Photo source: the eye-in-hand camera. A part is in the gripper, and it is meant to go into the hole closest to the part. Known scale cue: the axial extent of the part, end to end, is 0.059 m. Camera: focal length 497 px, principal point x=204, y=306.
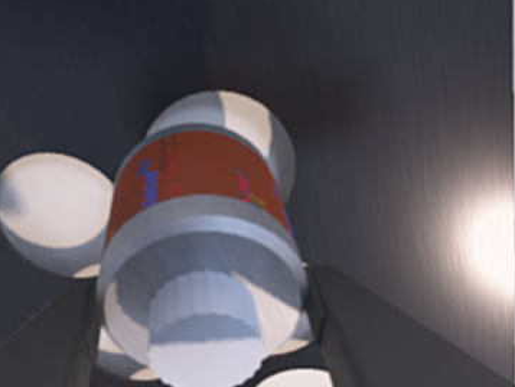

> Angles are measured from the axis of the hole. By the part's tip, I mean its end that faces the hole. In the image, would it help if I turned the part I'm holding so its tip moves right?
Yes

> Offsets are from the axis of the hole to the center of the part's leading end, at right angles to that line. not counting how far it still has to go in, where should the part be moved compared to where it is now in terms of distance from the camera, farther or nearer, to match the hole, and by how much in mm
nearer, 3.6 mm

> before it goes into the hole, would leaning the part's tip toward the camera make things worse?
yes

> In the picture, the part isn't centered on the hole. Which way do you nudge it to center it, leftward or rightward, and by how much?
Rightward, 4.6 mm
